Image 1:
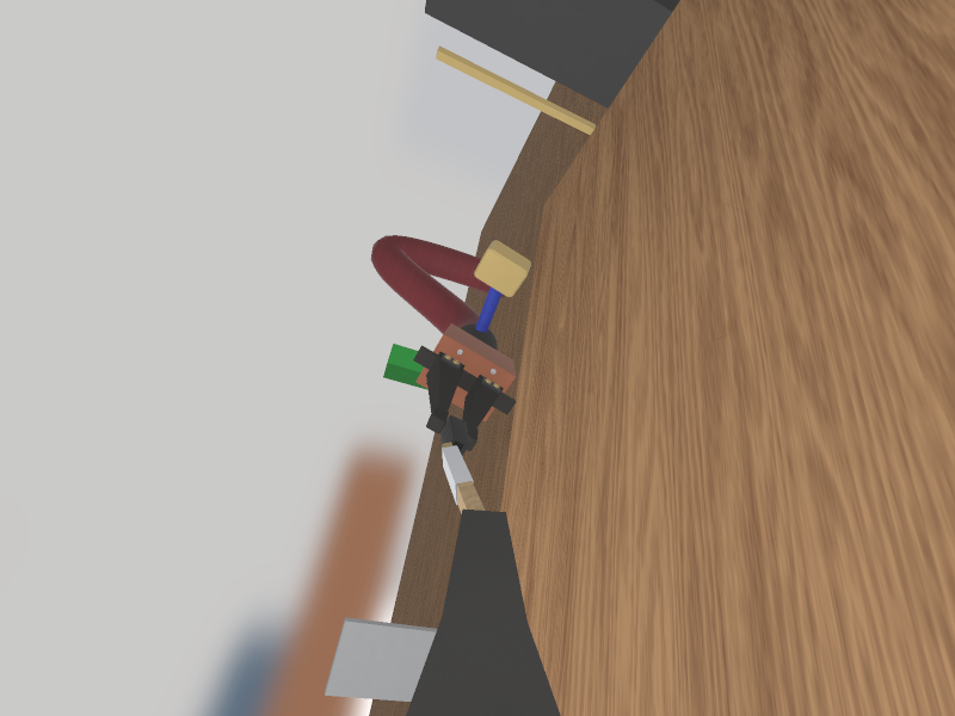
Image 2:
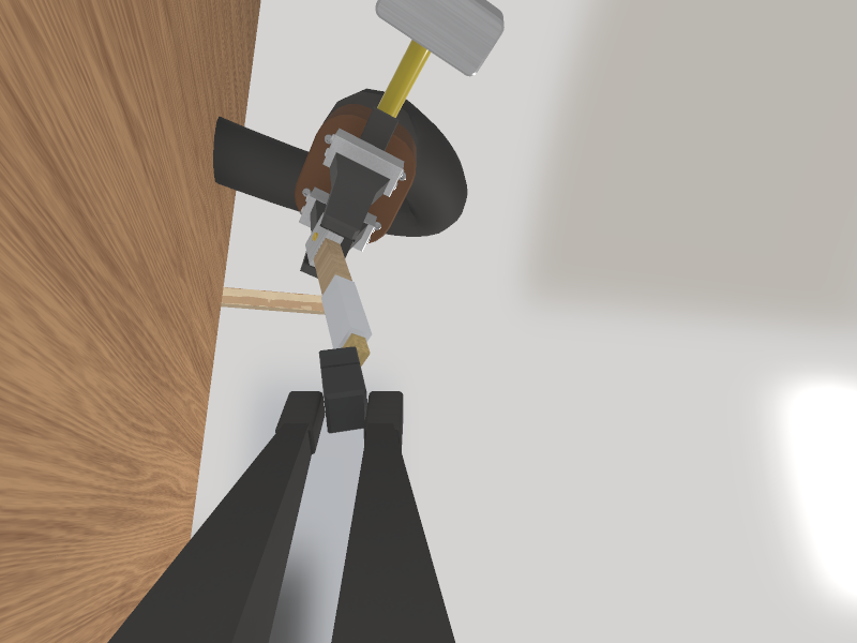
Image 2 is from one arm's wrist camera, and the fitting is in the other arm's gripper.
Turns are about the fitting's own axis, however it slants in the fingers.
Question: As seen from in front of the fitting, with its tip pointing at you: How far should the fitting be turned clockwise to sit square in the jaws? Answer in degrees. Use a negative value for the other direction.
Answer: -6
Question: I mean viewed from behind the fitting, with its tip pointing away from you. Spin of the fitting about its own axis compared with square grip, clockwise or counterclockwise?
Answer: Counterclockwise
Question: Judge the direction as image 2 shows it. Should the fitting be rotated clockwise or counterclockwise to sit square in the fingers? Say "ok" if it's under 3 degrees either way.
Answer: Counterclockwise
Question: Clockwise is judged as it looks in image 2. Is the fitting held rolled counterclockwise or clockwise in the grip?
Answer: Clockwise
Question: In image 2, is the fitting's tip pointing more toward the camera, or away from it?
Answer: Toward
